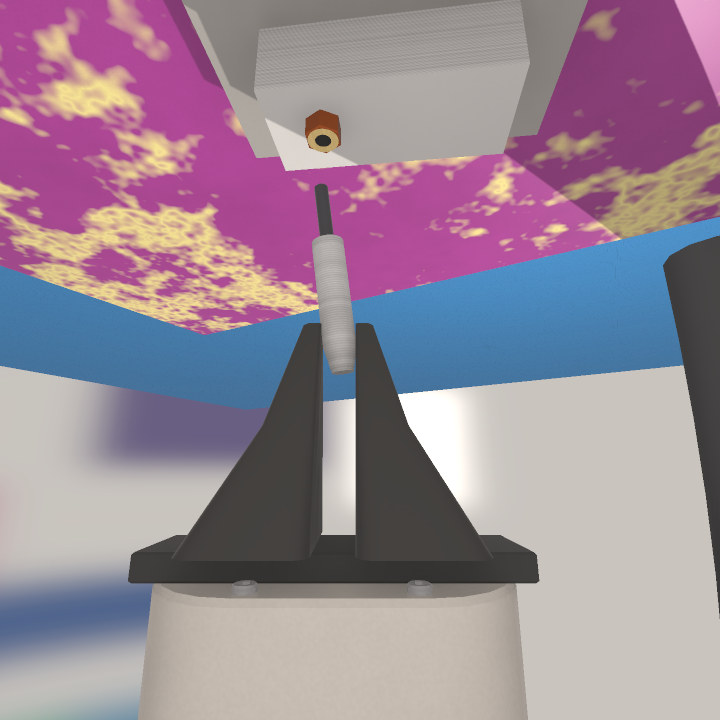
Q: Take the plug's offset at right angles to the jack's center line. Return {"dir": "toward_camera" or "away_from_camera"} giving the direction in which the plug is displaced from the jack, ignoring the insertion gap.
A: {"dir": "away_from_camera"}
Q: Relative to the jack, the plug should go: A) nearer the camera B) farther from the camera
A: A
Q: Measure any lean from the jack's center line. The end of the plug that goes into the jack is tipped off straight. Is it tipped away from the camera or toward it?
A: toward
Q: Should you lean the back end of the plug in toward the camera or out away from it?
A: toward
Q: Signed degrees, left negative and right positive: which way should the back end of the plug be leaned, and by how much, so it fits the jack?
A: -7°
